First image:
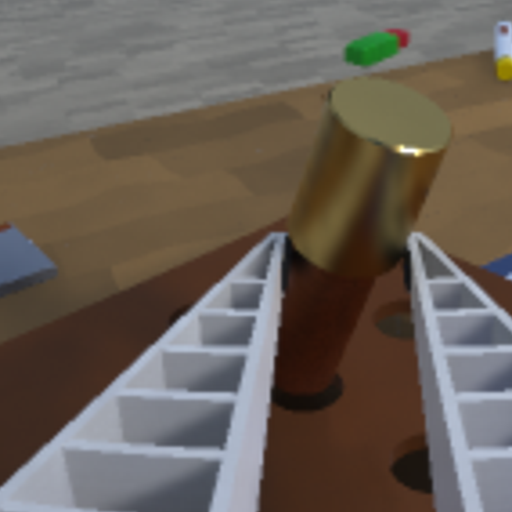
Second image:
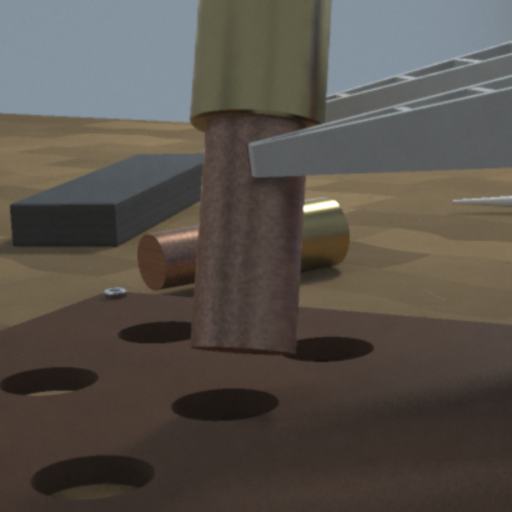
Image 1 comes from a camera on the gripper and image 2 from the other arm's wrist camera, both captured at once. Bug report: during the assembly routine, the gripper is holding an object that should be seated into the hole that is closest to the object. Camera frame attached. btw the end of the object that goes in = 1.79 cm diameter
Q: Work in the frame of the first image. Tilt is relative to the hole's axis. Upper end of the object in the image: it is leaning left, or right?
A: right
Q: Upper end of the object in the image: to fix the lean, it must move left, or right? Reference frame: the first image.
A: left
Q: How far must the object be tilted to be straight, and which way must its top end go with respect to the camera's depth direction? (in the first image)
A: 12 degrees, top end away from the camera
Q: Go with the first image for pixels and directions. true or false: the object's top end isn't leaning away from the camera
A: true
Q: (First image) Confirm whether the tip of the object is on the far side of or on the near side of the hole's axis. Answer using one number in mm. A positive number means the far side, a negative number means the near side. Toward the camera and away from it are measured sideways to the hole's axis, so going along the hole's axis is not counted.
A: -3.2
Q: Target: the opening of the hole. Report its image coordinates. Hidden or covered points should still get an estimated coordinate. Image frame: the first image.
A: (304, 386)
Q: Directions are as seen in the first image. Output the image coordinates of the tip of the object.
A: (296, 363)
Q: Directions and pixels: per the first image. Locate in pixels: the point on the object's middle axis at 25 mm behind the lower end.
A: (325, 287)
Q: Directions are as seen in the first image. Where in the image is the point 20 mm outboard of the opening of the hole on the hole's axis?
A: (302, 317)
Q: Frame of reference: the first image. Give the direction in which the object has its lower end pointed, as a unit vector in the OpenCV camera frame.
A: [-0.28, 0.84, 0.46]
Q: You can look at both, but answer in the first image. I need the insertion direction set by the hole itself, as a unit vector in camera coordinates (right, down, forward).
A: [0.00, 0.95, 0.31]
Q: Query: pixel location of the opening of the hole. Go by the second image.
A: (225, 404)
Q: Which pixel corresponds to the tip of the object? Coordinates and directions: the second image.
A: (242, 350)
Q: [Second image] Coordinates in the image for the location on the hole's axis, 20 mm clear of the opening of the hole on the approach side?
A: (218, 290)
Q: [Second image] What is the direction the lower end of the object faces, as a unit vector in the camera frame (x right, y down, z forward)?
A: [-0.07, 0.99, -0.14]
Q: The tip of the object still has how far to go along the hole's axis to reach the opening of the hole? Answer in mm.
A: 9.4 mm
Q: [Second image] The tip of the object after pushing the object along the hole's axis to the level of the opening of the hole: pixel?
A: (245, 404)
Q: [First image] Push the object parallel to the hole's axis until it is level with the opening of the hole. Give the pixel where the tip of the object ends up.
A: (297, 395)
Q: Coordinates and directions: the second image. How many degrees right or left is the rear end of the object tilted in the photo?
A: 7° right.
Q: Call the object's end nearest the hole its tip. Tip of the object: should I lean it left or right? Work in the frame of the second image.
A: Right.
